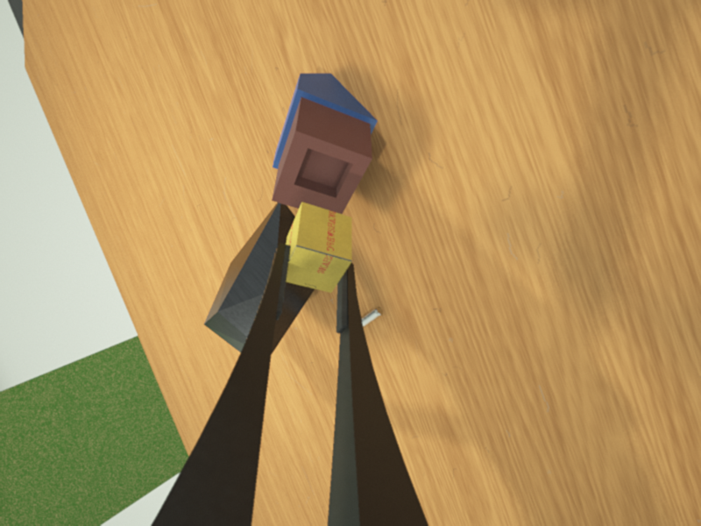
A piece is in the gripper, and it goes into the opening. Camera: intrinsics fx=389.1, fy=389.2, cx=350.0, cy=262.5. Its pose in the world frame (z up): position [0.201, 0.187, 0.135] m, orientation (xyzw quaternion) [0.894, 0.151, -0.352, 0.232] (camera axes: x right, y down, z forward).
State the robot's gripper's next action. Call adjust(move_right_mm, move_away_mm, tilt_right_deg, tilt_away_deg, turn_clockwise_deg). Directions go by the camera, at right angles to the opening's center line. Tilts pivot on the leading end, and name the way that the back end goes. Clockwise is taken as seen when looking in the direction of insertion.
adjust(0.0, 0.0, 0, 0, 0)

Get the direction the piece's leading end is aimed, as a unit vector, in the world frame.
[-0.69, 0.31, -0.66]

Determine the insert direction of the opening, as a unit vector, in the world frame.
[-0.69, 0.31, -0.65]

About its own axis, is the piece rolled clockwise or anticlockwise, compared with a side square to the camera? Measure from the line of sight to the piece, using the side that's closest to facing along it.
clockwise

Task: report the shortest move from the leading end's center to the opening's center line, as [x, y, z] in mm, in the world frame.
[0.0, 0.0, 0.0]

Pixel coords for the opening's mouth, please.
(322, 174)

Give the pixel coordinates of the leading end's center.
(318, 227)

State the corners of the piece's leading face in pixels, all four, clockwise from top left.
(301, 201), (351, 217), (333, 249), (287, 236)

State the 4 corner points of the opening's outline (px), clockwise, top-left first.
(307, 148), (353, 164), (336, 198), (293, 184)

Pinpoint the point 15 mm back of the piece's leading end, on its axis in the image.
(316, 259)

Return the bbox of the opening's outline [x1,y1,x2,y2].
[293, 148, 353, 198]

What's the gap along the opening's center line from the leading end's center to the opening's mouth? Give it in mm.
30.2 mm

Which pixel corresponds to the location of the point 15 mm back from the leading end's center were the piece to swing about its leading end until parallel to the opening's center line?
(316, 259)

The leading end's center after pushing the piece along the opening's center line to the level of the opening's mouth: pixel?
(322, 174)
